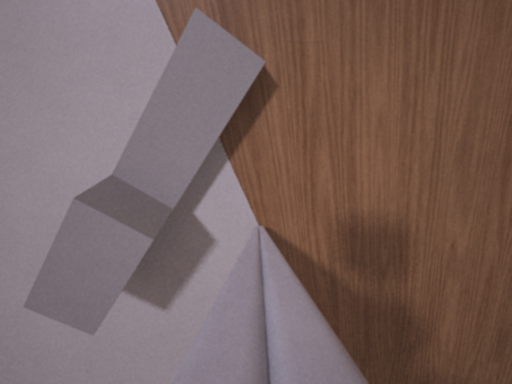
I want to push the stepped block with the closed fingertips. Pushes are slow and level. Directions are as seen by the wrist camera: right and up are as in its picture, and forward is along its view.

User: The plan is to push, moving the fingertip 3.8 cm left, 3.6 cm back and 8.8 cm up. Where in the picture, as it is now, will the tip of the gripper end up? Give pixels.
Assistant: (182, 69)

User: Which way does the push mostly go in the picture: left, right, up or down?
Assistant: up

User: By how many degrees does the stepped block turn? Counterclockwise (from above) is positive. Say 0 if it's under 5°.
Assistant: 20

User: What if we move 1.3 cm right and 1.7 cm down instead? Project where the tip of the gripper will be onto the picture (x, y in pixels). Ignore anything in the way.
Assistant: (278, 260)
